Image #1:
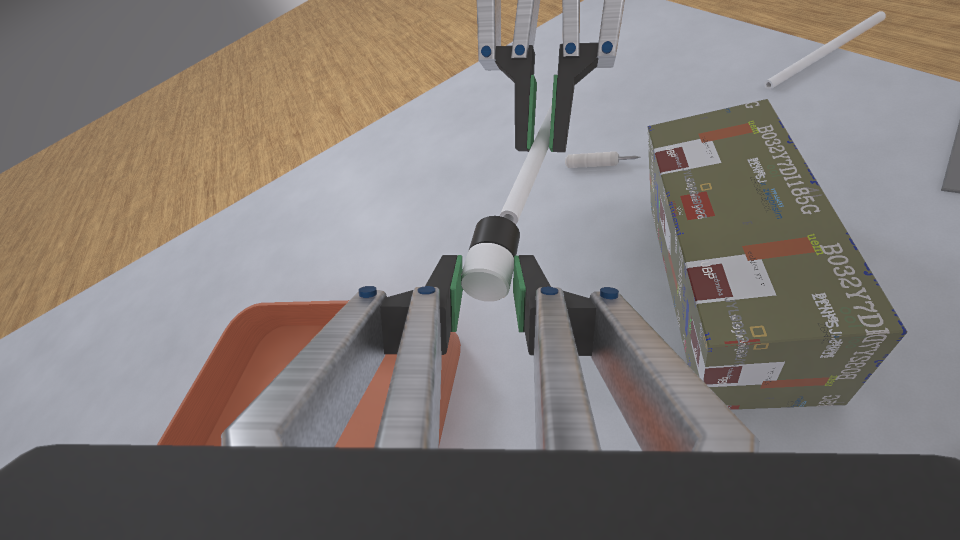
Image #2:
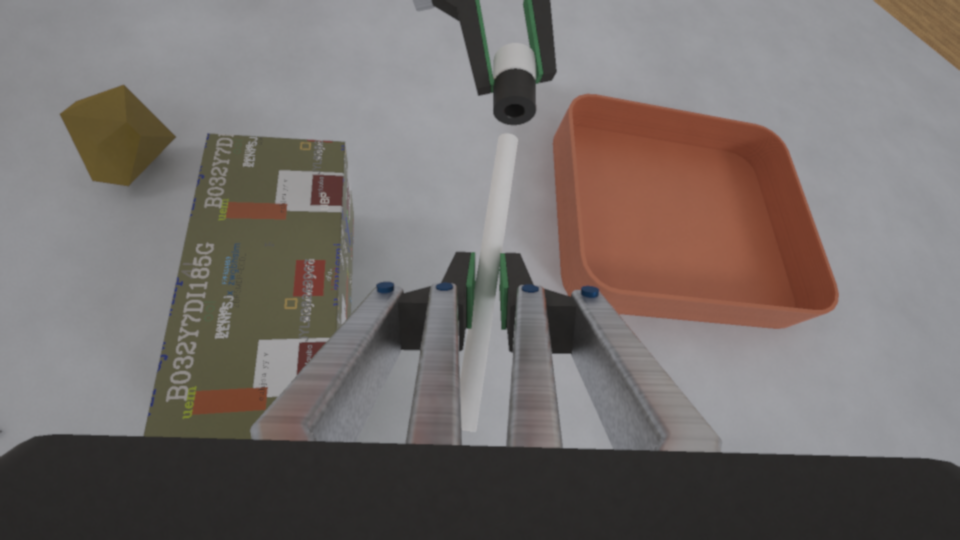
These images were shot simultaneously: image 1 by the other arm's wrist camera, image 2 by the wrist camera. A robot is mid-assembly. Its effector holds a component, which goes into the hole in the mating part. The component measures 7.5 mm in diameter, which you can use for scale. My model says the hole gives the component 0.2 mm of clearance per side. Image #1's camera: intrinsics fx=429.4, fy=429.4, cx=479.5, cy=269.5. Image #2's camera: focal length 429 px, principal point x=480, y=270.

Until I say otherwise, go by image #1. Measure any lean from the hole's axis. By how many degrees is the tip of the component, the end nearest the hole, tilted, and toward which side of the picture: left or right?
7° to the left
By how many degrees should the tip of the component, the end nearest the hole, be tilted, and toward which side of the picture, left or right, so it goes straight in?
7° to the right
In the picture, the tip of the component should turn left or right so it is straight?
right
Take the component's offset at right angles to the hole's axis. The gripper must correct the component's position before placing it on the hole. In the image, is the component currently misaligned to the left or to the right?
To the right
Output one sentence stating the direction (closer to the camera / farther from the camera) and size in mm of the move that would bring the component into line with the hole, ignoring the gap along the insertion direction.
Move it 2 mm closer to the camera.
